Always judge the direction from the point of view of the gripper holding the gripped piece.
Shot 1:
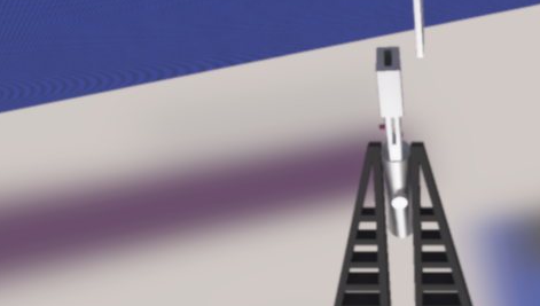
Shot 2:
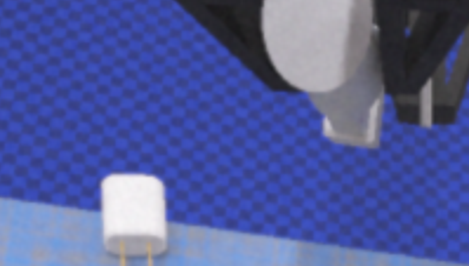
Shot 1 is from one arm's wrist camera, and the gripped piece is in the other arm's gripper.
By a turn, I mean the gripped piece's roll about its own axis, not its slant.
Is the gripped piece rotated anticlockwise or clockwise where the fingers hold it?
Clockwise

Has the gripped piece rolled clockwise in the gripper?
Yes

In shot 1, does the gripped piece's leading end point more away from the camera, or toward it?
Toward
